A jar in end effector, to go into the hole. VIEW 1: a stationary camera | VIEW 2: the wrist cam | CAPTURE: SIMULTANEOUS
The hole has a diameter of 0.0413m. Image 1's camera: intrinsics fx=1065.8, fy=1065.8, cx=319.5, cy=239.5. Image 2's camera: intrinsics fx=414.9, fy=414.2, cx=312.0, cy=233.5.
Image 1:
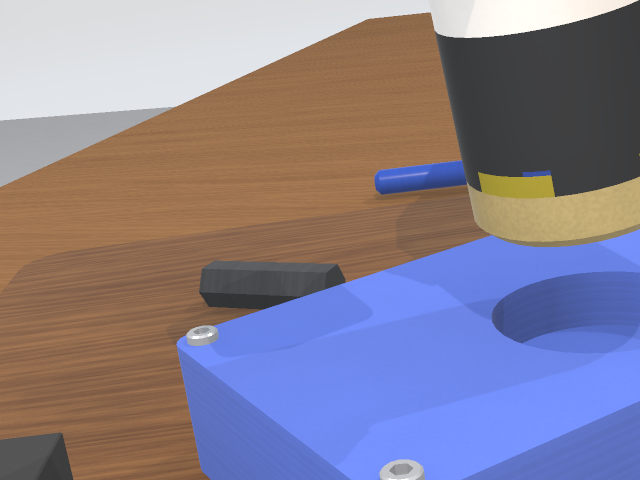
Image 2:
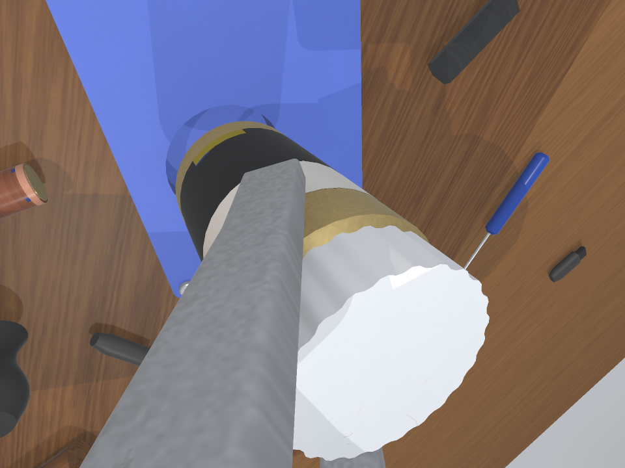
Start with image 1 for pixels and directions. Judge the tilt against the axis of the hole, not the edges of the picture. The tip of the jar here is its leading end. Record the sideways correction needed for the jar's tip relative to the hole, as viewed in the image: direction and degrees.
Left, 4.9°
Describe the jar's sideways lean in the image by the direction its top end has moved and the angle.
Left, 4.9°
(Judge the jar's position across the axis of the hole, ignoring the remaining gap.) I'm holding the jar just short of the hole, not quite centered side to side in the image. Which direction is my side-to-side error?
Leftward.
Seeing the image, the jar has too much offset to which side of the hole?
The left
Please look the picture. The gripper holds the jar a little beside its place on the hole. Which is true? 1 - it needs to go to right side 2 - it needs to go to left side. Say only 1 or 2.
1
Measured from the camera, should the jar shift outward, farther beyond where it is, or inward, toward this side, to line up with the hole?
Outward
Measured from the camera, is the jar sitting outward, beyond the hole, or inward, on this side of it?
Inward
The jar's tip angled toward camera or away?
away
